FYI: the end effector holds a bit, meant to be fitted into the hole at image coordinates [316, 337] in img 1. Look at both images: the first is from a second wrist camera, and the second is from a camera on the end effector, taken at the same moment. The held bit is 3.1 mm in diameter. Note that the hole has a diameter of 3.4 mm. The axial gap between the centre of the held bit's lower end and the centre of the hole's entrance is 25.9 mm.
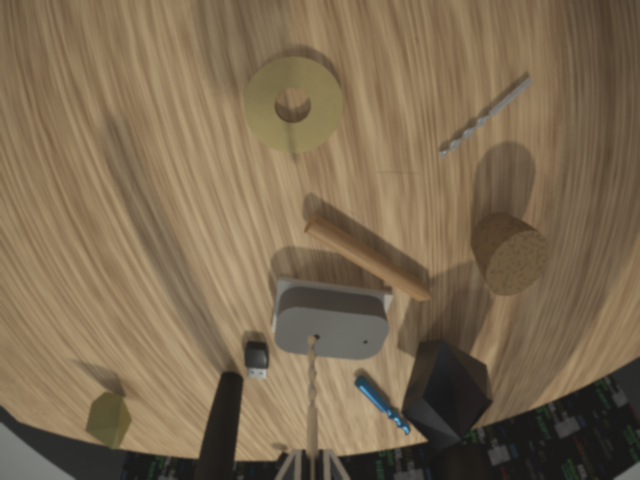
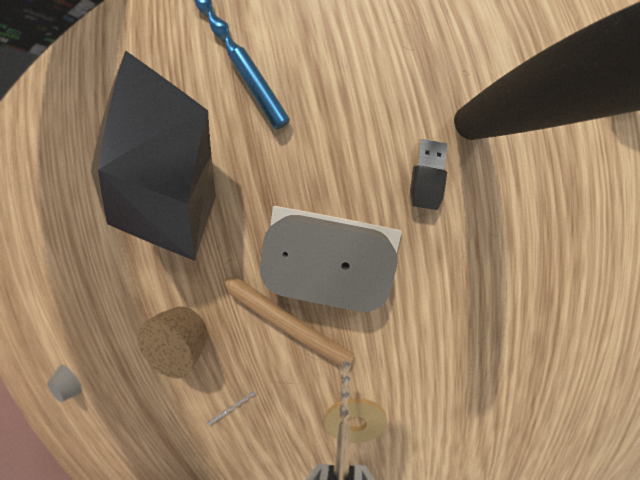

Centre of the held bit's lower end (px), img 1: [312, 337]
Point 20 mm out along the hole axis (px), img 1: [317, 369]
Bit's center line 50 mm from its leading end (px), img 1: [312, 467]
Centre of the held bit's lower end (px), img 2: [346, 363]
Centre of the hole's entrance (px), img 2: [345, 266]
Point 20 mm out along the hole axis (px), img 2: [344, 284]
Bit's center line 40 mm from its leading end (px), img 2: [342, 453]
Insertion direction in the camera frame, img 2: [0.09, -0.23, 0.97]
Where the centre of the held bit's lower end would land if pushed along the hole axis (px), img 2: [348, 328]
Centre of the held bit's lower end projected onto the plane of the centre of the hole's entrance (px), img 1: [312, 293]
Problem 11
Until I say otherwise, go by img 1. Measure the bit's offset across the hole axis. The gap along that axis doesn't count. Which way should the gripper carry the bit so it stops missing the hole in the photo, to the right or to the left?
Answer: It should carry it to the right.
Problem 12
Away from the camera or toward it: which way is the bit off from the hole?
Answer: toward
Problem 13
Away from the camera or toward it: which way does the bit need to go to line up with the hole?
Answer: away
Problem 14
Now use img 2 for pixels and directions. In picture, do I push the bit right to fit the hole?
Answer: No
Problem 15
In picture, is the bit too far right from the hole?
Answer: Yes
